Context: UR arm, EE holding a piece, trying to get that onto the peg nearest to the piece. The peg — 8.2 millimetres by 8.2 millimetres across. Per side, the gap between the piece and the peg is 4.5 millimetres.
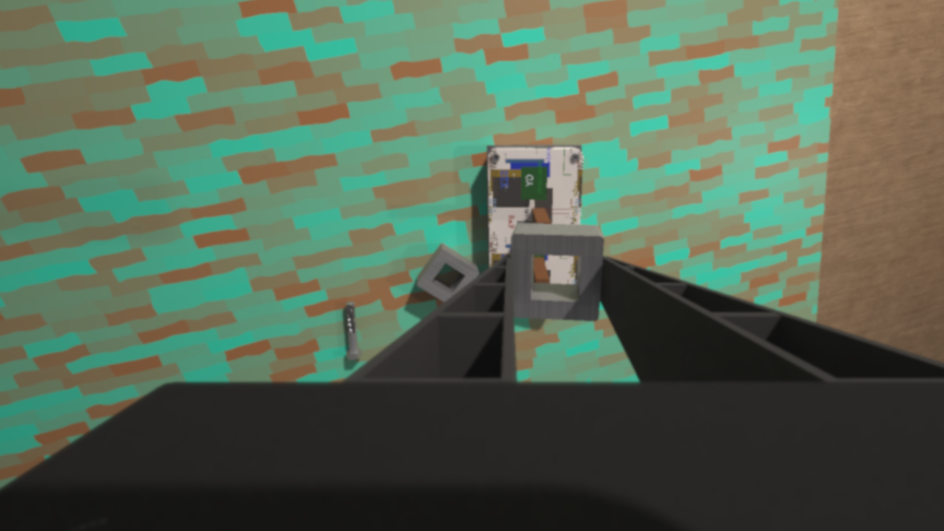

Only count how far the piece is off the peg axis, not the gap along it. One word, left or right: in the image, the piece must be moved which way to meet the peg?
right

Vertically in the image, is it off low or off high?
High

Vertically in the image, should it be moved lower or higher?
Lower
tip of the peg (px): (543, 229)
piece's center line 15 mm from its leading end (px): (555, 276)
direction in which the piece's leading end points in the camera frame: [0.11, -0.28, 0.95]
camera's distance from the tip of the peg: 23.5 cm
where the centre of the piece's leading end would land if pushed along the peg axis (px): (540, 221)
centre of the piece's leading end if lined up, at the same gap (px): (559, 273)
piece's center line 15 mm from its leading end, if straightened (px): (560, 276)
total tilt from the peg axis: 6 deg
